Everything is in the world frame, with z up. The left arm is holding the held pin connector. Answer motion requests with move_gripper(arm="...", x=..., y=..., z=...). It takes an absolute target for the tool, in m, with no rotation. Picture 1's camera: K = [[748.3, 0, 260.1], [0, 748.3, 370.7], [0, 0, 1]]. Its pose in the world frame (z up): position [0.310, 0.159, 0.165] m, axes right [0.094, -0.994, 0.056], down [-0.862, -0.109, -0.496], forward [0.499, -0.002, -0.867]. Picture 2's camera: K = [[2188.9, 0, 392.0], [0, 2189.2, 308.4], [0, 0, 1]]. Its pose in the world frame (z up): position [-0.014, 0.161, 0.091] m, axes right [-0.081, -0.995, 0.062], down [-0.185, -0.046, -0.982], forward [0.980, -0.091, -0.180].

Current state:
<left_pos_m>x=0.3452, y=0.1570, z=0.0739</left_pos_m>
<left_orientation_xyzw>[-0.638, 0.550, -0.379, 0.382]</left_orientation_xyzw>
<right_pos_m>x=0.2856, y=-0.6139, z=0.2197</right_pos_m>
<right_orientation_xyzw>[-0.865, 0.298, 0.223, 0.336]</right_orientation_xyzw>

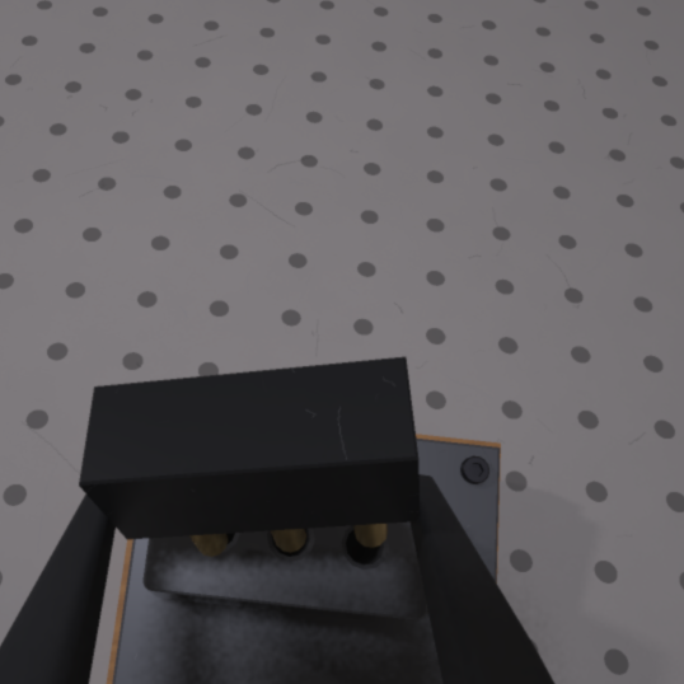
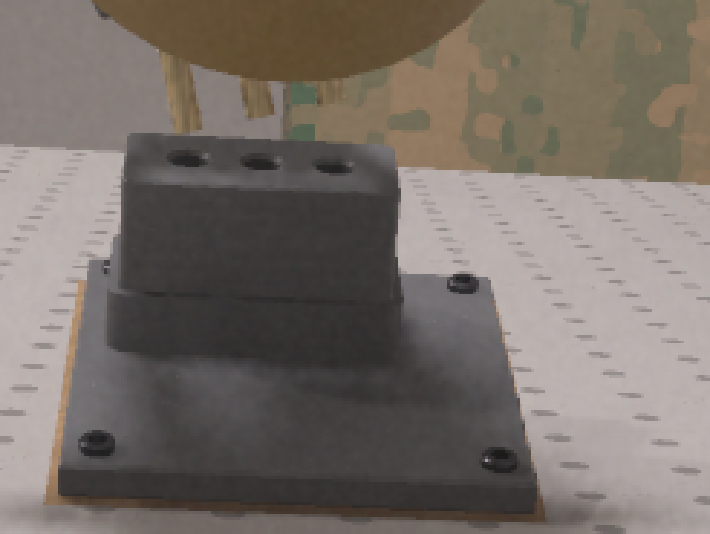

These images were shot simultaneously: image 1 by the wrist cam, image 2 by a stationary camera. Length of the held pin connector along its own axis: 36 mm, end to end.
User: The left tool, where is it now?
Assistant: x=0.3452, y=0.1570, z=0.0739
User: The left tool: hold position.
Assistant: move_gripper(arm="left", x=0.3452, y=0.1570, z=0.0739)
